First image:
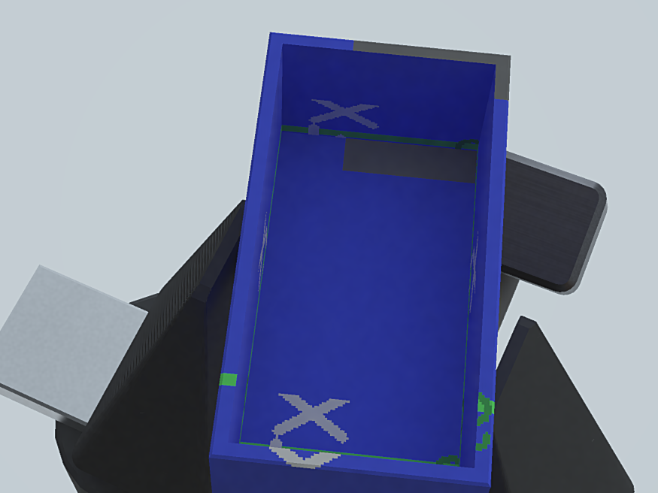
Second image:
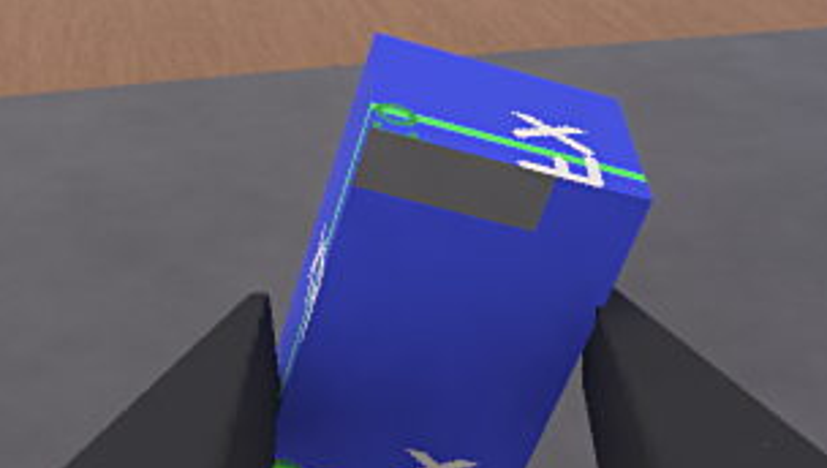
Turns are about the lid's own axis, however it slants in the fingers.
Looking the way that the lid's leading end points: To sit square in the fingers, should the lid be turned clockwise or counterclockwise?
Counterclockwise
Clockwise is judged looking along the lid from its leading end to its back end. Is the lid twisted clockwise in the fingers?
No
